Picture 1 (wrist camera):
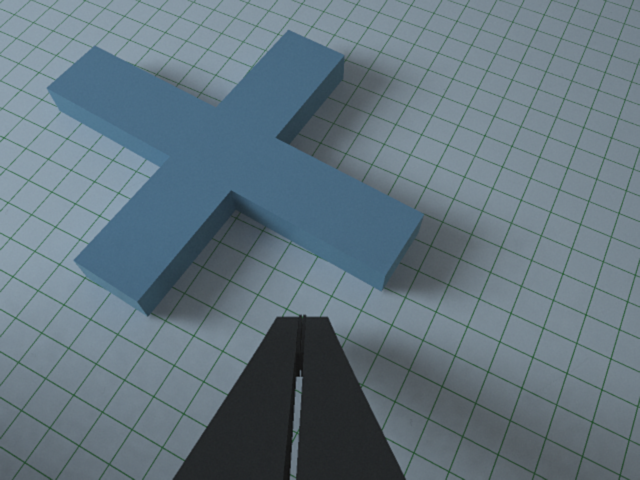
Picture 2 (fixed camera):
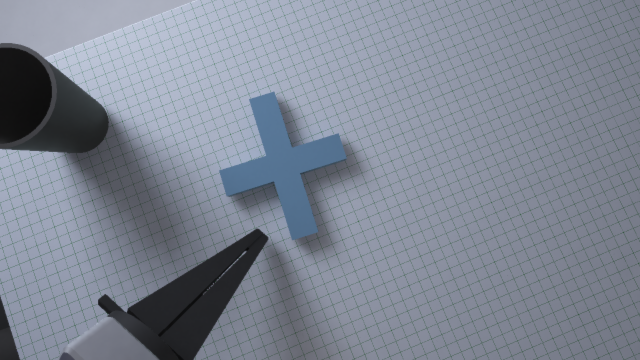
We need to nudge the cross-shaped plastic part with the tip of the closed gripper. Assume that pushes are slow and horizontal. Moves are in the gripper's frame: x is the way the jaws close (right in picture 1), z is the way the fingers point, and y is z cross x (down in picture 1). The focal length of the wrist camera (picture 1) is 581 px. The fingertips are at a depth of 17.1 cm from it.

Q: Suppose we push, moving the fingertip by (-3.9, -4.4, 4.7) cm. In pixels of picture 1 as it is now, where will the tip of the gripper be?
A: (194, 150)

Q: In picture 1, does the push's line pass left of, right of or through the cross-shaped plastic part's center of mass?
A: Left of it

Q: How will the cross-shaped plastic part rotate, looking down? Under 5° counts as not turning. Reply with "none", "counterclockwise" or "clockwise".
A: clockwise

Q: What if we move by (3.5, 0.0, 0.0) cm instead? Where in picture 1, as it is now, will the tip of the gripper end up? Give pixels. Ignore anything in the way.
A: (422, 325)

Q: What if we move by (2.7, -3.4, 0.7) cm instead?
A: (397, 206)

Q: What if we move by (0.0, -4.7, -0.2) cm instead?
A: (301, 169)
